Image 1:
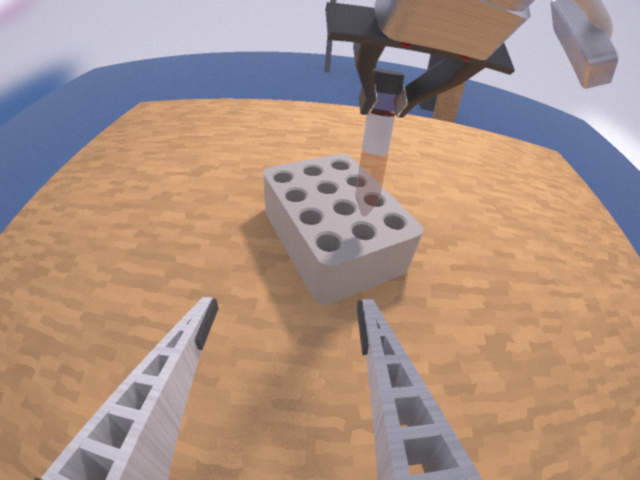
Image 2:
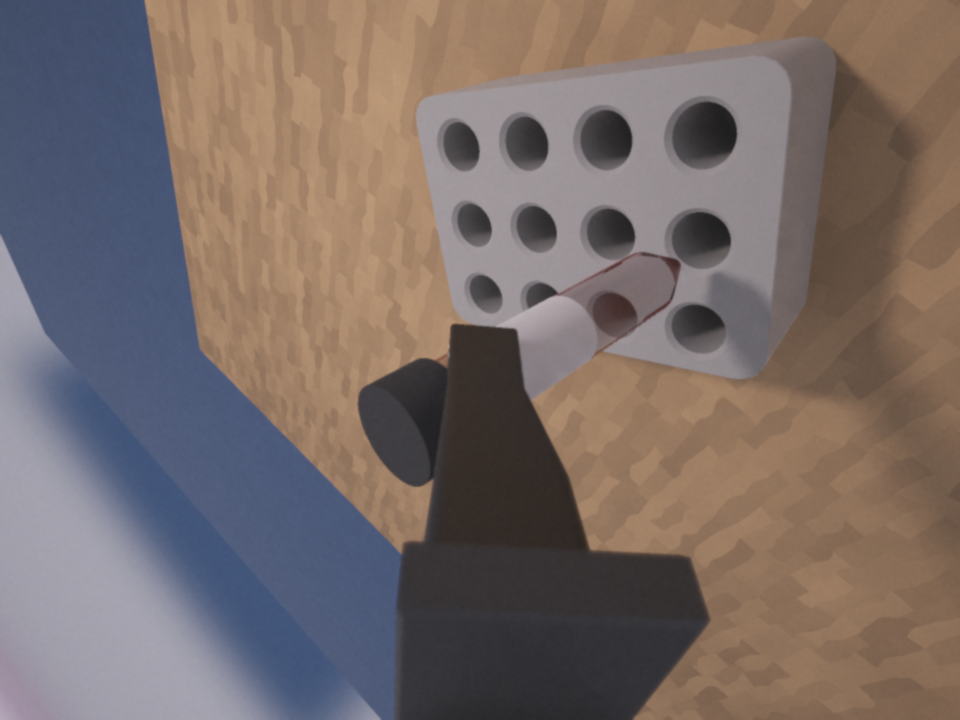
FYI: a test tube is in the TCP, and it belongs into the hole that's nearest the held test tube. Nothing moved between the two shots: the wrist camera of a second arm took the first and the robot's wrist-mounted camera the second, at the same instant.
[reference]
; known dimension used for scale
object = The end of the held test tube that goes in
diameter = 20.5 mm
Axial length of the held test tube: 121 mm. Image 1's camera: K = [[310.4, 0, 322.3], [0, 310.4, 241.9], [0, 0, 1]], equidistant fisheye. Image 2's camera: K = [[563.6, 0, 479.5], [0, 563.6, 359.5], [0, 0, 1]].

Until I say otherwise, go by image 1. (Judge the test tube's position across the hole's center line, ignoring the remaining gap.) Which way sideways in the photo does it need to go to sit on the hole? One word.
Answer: right

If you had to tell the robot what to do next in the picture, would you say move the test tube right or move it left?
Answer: I'd say move it right.

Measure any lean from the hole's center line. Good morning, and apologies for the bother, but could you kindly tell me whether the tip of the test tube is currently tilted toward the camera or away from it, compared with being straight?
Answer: Toward

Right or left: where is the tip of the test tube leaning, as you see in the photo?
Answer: right

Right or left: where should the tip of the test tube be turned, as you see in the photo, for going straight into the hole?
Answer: left

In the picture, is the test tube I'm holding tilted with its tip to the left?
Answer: No
